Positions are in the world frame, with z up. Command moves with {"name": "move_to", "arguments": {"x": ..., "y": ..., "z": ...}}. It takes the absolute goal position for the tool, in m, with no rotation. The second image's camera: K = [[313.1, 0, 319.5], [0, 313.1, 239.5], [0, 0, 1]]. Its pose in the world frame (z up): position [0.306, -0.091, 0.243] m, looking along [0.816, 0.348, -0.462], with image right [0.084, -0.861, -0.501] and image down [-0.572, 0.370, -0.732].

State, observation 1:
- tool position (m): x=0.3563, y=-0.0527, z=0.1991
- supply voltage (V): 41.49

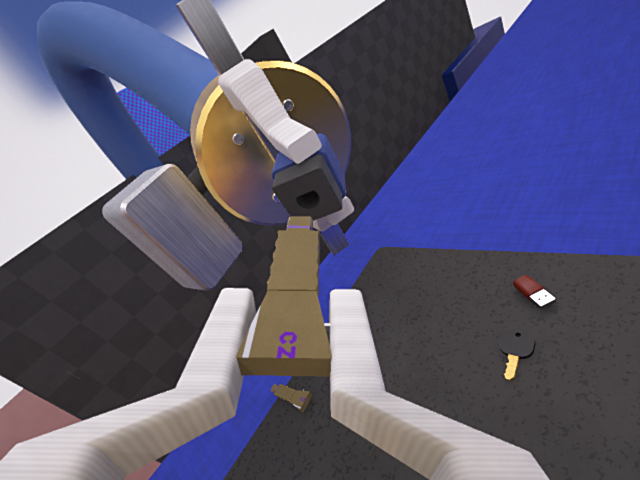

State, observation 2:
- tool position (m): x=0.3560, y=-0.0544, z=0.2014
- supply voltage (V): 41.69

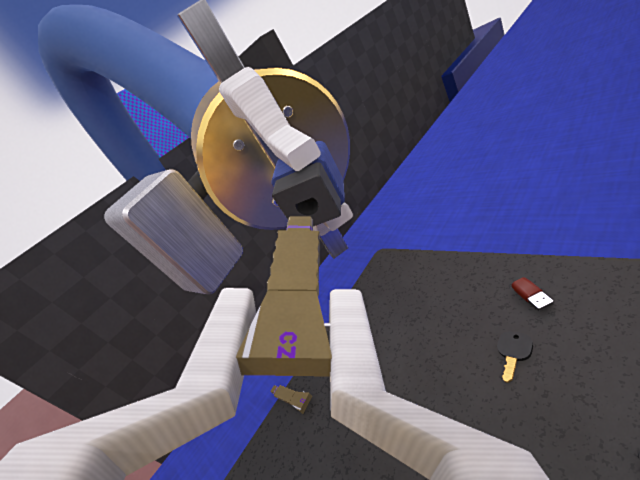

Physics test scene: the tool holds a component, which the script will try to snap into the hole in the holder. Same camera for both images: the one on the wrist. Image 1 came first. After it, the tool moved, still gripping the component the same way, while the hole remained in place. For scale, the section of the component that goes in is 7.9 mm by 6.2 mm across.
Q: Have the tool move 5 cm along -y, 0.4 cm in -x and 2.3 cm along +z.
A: {"name": "move_to", "arguments": {"x": 0.3520, "y": -0.1044, "z": 0.2244}}
